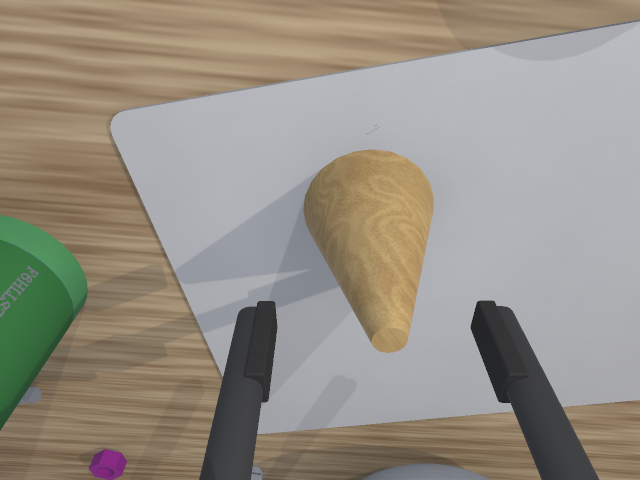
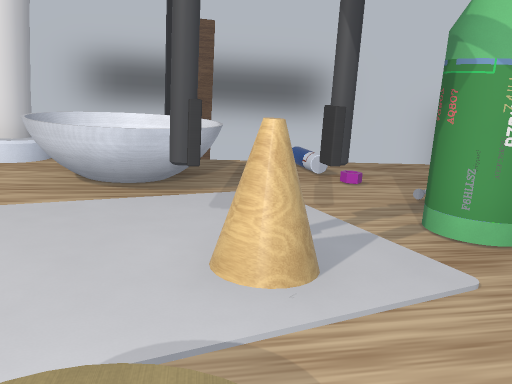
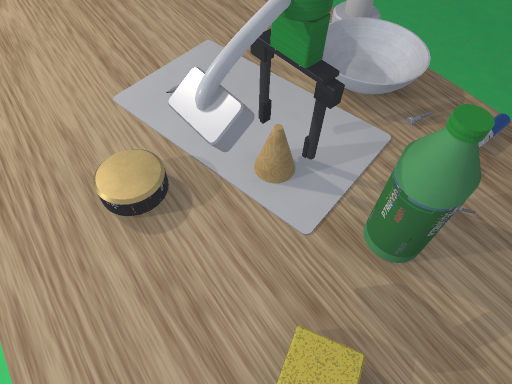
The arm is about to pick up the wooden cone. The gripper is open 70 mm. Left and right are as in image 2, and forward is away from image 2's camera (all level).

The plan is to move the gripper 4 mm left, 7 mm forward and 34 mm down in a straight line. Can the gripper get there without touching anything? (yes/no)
yes
